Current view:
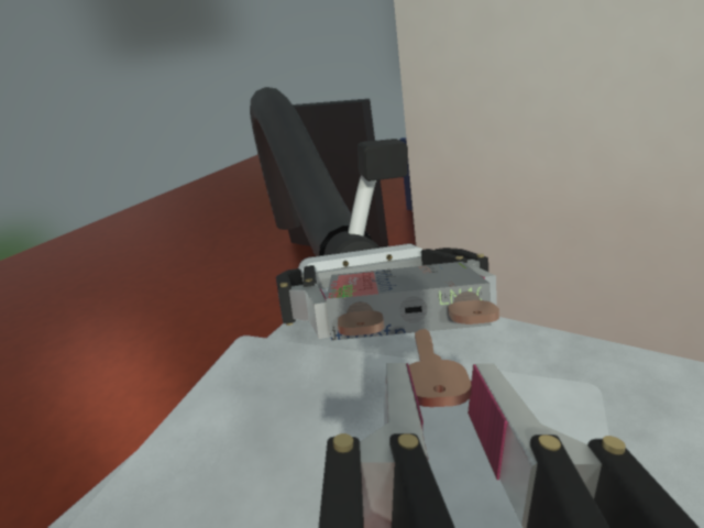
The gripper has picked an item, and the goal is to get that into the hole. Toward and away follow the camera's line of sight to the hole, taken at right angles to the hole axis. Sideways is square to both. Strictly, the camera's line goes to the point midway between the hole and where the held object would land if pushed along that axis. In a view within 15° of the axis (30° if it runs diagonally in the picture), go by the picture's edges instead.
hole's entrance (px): (413, 309)
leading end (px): (423, 332)
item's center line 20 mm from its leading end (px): (430, 357)
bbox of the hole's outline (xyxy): [404, 305, 422, 313]
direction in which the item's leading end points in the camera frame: [0.04, -0.32, 0.95]
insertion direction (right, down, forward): [0.00, -0.21, 0.98]
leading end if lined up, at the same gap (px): (423, 331)
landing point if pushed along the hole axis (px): (413, 309)
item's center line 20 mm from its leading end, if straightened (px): (432, 351)

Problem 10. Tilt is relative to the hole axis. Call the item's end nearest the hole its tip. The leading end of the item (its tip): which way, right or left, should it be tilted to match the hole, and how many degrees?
Left, 5°

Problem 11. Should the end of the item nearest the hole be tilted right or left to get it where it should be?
left

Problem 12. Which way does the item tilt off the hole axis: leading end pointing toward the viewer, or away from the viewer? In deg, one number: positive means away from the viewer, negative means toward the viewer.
-5

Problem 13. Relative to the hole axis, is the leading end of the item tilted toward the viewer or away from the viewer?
toward

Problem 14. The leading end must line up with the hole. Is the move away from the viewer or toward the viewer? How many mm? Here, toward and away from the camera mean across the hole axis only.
0.0 mm

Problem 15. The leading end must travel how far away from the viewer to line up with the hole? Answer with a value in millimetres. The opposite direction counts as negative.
0.0
